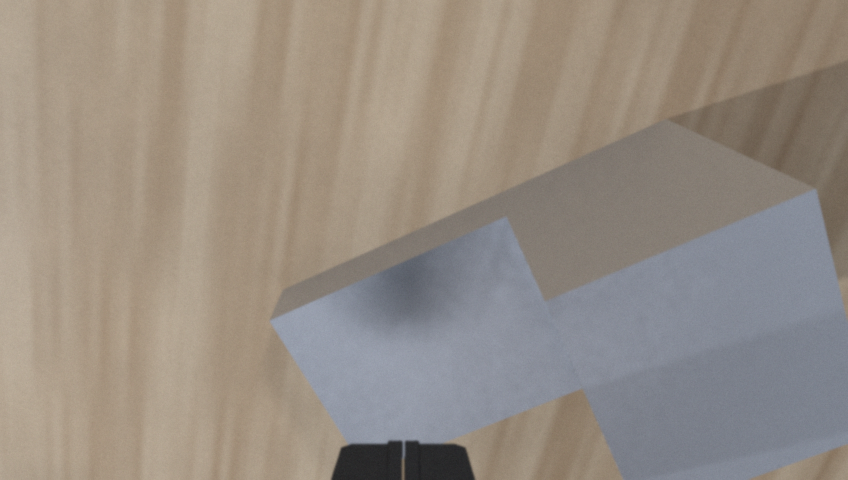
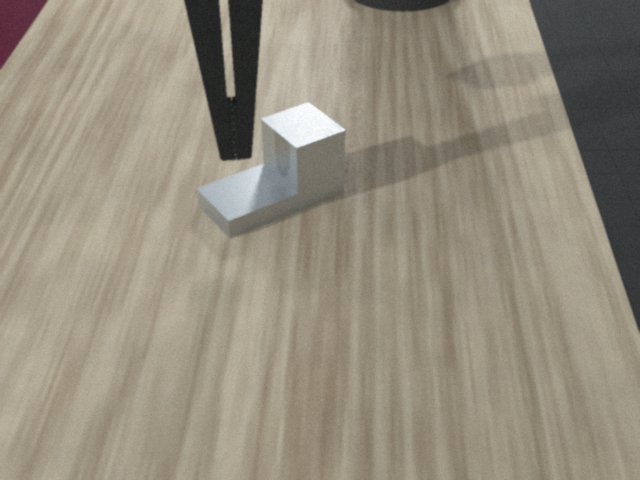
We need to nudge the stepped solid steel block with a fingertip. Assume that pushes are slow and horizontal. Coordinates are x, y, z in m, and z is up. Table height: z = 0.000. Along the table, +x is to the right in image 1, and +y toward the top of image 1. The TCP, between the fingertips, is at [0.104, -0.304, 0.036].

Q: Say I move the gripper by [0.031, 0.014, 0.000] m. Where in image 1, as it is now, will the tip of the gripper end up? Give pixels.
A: [642, 371]

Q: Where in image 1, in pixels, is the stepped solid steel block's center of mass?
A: [582, 308]

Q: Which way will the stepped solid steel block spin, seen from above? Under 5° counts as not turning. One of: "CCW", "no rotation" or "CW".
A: no rotation
